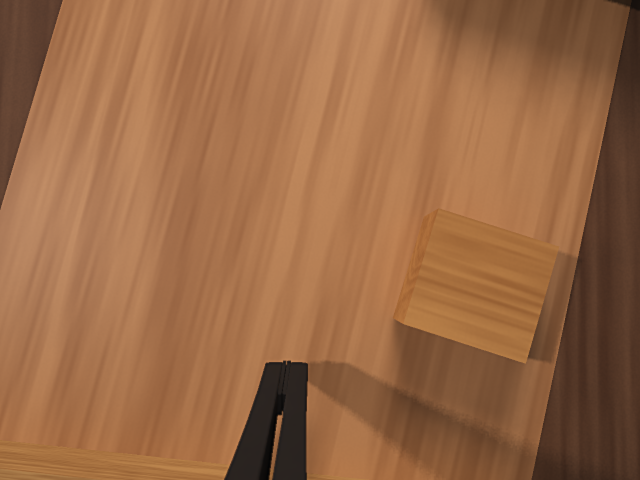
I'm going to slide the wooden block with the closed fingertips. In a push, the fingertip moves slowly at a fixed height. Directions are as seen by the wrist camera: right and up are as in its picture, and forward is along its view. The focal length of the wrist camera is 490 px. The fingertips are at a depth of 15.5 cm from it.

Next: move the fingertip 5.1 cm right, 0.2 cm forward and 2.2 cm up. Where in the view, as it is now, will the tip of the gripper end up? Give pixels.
[445, 300]

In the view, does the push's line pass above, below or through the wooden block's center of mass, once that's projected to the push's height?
Through it

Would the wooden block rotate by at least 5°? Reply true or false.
false

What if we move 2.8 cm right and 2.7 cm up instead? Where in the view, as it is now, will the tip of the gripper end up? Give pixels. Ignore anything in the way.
[374, 286]

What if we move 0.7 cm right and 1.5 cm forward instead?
[308, 358]

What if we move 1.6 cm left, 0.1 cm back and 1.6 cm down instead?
[235, 421]

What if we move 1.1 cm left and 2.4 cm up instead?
[252, 294]
